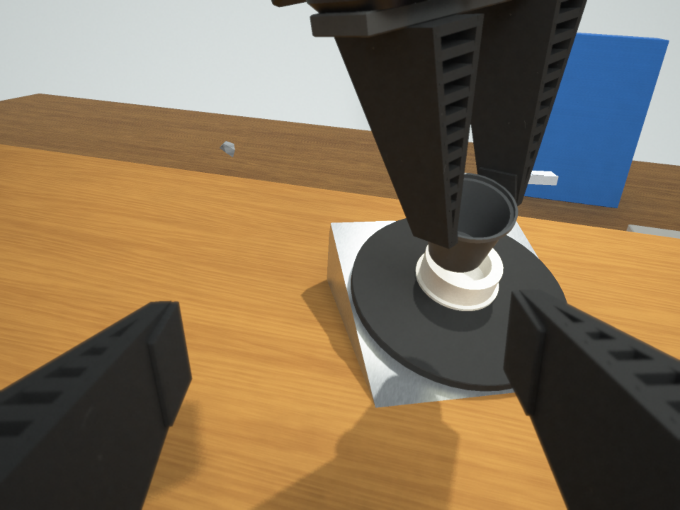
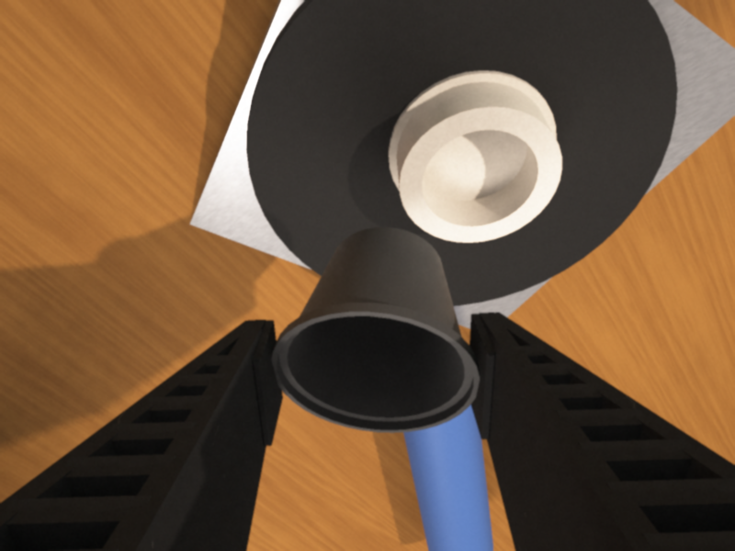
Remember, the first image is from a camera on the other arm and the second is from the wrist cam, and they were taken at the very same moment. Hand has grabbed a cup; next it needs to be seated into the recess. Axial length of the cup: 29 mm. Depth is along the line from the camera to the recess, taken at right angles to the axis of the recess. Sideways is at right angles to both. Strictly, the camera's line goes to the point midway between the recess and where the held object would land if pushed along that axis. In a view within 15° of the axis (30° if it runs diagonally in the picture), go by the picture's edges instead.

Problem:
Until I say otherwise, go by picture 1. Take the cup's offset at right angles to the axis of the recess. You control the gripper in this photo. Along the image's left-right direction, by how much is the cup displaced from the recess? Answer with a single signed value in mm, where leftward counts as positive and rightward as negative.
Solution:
+5.1 mm
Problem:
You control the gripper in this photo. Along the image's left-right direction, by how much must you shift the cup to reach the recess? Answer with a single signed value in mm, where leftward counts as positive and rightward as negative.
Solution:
-5.1 mm
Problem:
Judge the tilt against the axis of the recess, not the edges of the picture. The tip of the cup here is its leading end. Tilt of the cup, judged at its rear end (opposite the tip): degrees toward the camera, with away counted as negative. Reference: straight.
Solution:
6.6°
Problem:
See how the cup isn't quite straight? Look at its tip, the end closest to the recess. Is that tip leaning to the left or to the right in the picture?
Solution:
Right
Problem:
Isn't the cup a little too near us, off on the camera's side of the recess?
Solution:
Yes
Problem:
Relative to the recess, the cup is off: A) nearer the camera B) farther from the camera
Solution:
A
